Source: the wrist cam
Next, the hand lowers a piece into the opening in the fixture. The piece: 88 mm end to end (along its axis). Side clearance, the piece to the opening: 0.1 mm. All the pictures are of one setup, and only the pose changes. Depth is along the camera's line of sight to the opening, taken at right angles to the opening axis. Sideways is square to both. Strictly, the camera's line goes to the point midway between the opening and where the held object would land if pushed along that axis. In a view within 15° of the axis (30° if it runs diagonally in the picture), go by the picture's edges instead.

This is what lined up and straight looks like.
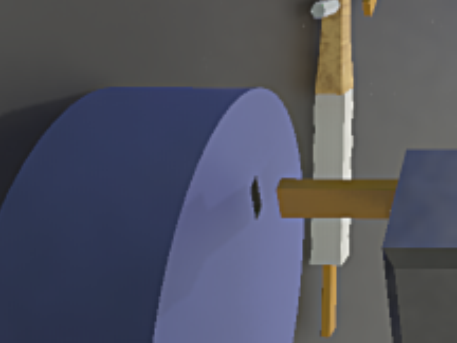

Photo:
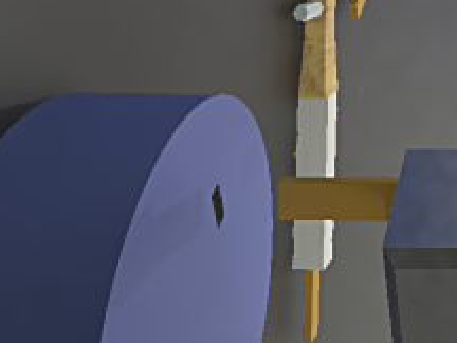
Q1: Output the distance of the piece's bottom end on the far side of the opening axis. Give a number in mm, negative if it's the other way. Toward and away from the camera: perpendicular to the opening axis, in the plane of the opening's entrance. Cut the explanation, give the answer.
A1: +1.0
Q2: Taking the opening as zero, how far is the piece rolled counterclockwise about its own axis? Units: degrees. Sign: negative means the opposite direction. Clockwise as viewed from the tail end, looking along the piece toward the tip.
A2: -23
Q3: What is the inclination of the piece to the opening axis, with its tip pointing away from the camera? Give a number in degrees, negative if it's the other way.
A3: 0
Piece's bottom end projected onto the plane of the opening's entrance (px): [222, 197]

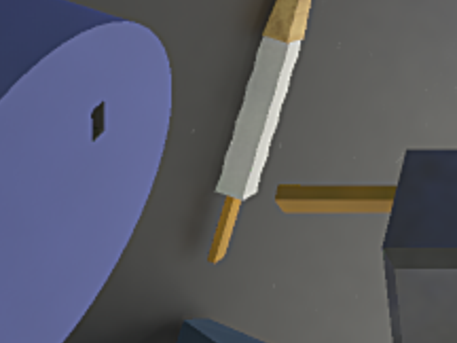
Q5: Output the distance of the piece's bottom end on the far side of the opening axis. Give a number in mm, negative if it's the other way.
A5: -3.6
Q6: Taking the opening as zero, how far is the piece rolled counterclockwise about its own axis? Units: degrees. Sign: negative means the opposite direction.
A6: +26
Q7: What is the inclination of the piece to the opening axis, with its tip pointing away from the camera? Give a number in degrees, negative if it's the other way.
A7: 0
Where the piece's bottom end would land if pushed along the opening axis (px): [78, 130]

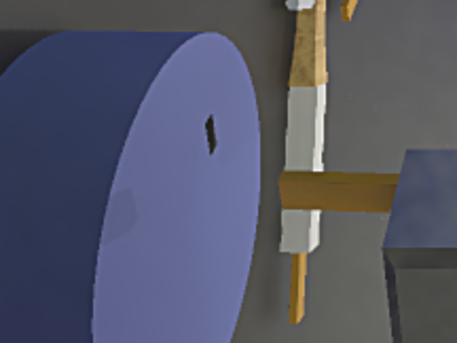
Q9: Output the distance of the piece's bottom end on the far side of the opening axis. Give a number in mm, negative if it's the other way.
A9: -8.0
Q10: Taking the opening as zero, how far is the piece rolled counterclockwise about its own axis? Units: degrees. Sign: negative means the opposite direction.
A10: +4
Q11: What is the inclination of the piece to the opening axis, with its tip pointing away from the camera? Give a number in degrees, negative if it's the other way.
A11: +1
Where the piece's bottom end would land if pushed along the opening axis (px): [180, 188]

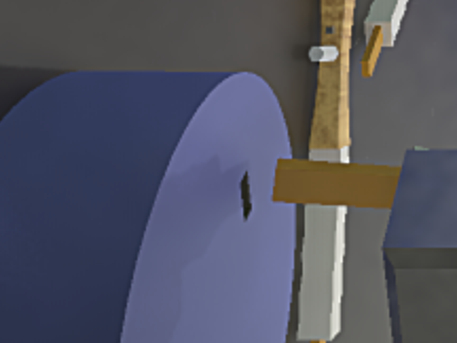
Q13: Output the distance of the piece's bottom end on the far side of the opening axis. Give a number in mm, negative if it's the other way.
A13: +2.6
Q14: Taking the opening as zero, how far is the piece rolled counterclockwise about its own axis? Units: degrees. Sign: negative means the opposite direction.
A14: +2
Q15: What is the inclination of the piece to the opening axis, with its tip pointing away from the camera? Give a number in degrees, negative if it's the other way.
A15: -13
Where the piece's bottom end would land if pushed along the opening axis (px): [255, 179]

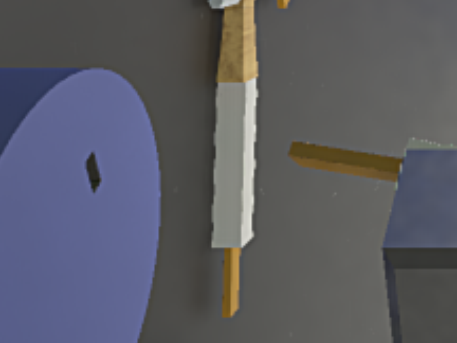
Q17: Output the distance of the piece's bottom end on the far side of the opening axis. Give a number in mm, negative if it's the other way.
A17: -1.7
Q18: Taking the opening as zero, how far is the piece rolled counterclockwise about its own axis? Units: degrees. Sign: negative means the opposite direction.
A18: +30
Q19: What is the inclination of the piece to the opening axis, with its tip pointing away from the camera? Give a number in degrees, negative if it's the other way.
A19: +8
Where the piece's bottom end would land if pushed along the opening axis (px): [90, 152]

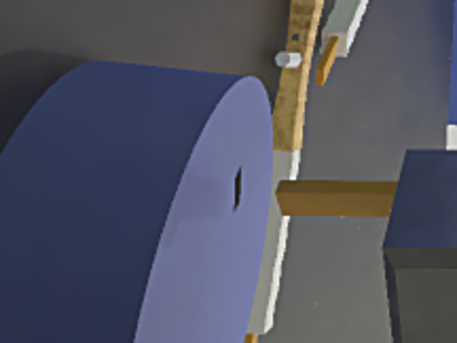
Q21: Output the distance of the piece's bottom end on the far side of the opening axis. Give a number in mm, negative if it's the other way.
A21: -0.9
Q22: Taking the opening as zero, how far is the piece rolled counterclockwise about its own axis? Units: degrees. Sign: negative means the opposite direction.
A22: +20
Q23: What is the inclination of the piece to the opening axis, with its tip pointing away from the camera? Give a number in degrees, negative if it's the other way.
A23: +5
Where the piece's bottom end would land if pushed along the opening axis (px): [235, 193]

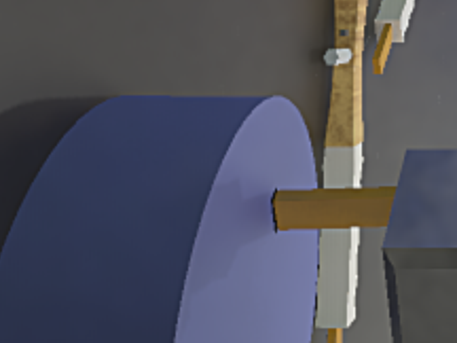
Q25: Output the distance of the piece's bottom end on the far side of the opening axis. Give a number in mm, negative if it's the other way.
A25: -0.1
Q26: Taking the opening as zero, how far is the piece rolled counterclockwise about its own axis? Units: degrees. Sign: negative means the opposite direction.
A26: +6
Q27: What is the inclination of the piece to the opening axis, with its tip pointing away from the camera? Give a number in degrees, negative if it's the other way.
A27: -3
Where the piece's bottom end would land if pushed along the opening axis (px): [275, 210]
